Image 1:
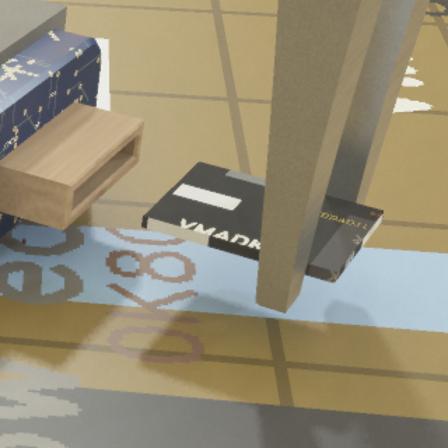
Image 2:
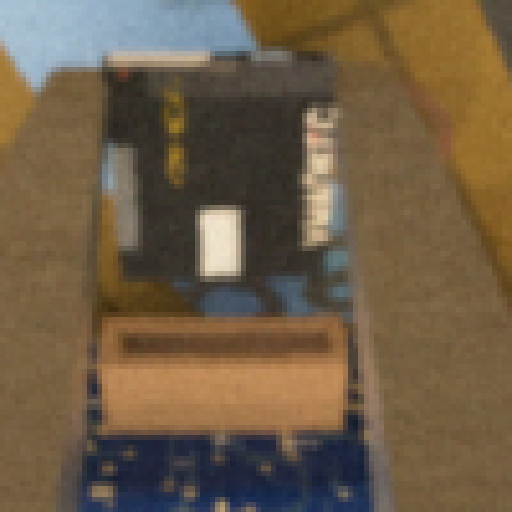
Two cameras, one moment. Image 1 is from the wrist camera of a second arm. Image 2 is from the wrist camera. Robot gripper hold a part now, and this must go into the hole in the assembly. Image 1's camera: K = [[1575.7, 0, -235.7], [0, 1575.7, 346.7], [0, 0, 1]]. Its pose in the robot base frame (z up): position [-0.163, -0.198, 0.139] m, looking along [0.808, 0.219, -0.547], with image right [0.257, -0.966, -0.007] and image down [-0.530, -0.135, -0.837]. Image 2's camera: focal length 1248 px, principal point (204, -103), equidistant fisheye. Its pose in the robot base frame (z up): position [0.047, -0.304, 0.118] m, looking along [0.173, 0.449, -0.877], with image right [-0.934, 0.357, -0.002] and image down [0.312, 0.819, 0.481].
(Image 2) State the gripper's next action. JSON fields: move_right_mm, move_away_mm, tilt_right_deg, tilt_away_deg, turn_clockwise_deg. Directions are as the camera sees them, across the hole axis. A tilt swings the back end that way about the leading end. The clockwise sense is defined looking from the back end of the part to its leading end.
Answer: {"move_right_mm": 0.0, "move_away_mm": -0.3, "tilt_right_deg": 0, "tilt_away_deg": 0, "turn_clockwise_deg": 0}
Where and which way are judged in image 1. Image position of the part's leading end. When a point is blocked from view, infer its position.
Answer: (170, 193)
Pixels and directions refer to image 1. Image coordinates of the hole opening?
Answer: (106, 173)
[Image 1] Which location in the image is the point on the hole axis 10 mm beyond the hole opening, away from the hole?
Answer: (161, 188)
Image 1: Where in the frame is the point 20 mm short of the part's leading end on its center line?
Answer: (286, 225)
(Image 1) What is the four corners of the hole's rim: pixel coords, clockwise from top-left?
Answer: (74, 192), (138, 136), (135, 156), (72, 213)
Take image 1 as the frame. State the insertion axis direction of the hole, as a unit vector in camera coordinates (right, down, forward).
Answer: [-0.82, -0.31, 0.48]
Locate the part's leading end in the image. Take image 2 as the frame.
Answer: (222, 274)
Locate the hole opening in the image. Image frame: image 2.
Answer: (223, 340)
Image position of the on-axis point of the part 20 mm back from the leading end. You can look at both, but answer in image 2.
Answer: (220, 146)
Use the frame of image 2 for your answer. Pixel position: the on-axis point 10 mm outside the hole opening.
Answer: (222, 286)
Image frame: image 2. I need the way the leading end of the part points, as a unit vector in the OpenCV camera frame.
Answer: [0.02, 0.88, 0.48]
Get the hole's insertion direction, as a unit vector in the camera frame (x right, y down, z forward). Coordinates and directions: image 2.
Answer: [0.02, 0.88, 0.48]
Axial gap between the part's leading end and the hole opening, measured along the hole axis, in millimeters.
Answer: 11.7 mm
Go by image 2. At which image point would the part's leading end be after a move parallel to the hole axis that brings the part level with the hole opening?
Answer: (223, 339)
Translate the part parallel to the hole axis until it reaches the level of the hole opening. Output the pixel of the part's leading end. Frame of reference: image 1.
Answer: (106, 175)
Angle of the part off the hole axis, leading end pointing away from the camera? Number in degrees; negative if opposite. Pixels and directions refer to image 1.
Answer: 0
